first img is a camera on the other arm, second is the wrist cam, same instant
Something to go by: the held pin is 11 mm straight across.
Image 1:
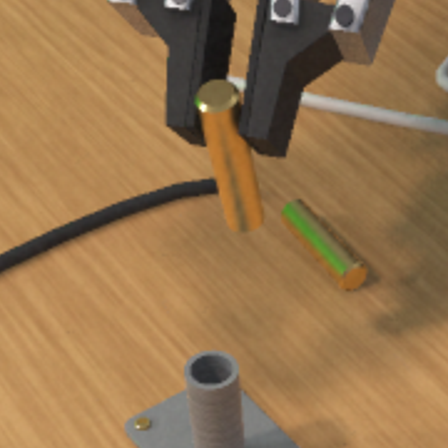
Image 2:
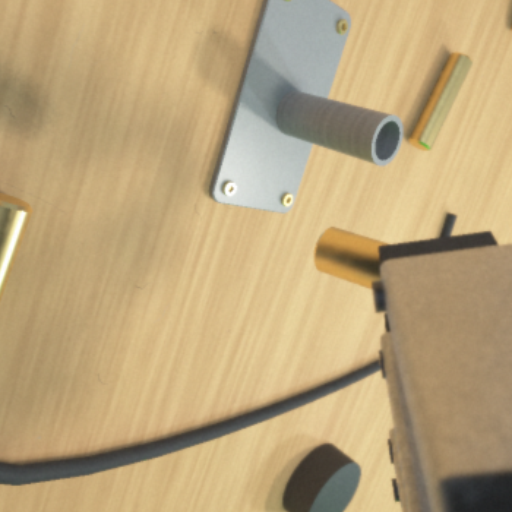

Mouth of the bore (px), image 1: (211, 369)
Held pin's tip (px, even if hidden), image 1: (246, 220)
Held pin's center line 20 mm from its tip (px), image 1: (233, 165)
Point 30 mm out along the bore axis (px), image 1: (201, 279)
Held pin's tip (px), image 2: (323, 247)
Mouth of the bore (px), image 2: (387, 140)
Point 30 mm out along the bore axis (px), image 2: (481, 168)
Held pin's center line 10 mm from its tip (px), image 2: (361, 260)
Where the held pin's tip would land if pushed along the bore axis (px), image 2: (279, 226)
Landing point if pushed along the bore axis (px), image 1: (249, 264)
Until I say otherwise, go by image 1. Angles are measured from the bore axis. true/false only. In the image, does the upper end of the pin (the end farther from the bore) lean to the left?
true
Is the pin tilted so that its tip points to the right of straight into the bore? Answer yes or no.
yes
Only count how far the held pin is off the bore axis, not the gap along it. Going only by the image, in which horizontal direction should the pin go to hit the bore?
Leftward
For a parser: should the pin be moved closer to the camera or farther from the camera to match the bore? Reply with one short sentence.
It should be moved closer to the camera.
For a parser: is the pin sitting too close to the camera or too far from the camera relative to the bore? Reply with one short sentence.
It is too far from the camera.
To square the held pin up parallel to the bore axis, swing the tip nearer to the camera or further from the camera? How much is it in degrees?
10.2 degrees nearer
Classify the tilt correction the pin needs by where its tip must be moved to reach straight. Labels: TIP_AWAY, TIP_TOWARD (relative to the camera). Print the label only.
TIP_TOWARD
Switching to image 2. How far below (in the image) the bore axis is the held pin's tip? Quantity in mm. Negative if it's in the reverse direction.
32
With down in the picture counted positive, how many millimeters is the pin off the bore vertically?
32 mm
